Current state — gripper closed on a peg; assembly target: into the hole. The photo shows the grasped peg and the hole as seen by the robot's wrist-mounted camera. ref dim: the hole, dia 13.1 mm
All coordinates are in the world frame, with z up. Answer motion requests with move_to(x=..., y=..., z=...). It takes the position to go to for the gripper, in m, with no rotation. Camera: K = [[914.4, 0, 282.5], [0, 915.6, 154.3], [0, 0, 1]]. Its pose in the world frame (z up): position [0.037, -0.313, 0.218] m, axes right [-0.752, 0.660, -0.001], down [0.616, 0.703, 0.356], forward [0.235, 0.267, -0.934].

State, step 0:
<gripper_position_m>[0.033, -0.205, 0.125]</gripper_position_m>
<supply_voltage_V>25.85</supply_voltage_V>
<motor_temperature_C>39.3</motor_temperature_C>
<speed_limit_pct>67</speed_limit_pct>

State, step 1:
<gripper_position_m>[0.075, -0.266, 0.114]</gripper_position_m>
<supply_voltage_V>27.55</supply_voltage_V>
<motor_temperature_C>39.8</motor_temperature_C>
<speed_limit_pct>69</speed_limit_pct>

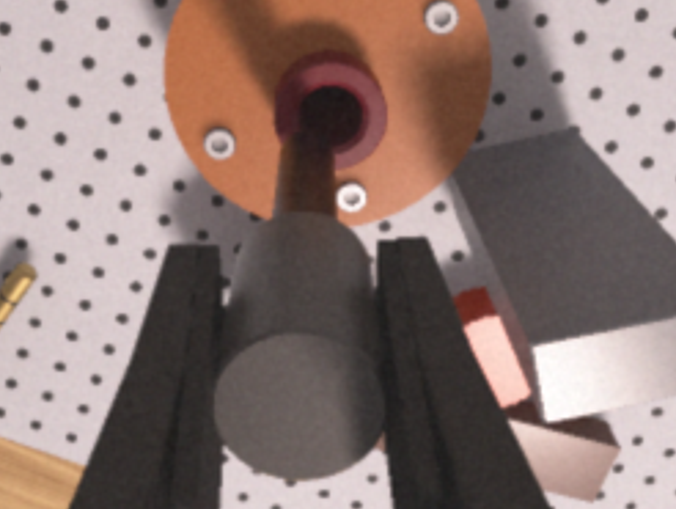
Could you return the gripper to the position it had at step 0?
move_to(x=0.033, y=-0.205, z=0.125)
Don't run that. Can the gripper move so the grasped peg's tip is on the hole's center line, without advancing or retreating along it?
move_to(x=0.068, y=-0.267, z=0.114)
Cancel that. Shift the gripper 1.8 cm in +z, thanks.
move_to(x=0.075, y=-0.266, z=0.132)
